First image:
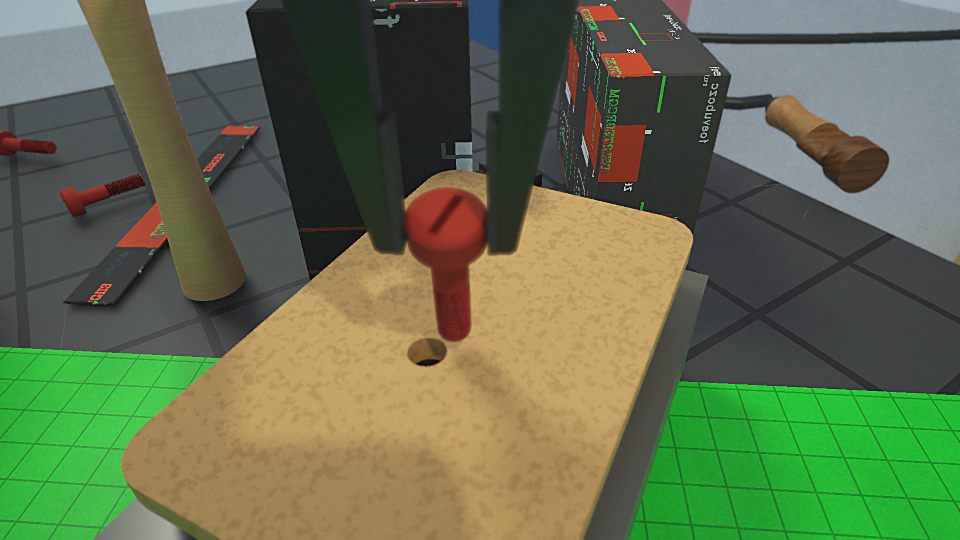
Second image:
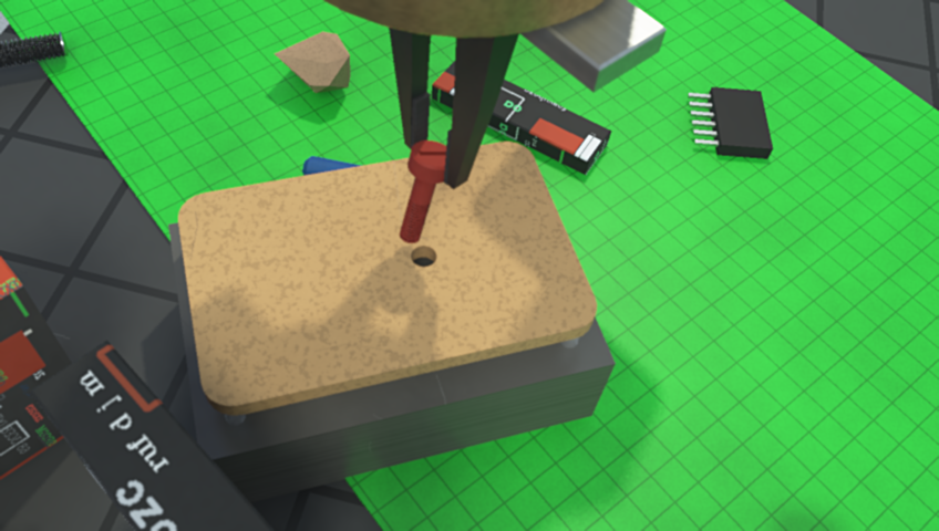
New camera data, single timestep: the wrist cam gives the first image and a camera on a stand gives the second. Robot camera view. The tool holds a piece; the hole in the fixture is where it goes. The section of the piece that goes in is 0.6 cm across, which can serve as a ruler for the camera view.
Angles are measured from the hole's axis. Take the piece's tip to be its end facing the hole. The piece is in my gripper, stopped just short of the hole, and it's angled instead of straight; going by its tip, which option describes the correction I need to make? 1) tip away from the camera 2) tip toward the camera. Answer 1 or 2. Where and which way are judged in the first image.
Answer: 2

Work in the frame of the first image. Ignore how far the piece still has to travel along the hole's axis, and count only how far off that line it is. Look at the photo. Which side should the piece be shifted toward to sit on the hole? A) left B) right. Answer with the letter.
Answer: A

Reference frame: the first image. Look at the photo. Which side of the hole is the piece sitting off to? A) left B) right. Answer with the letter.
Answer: B
